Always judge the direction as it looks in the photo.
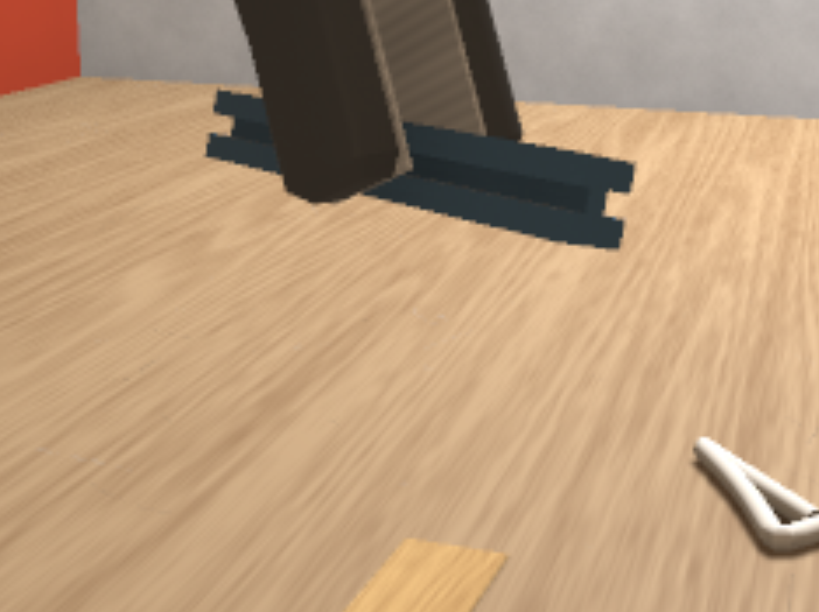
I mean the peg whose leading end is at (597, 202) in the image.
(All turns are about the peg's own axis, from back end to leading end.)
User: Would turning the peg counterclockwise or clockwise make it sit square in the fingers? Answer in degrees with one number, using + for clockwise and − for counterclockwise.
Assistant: -14.3
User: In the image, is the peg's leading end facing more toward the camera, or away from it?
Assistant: Toward
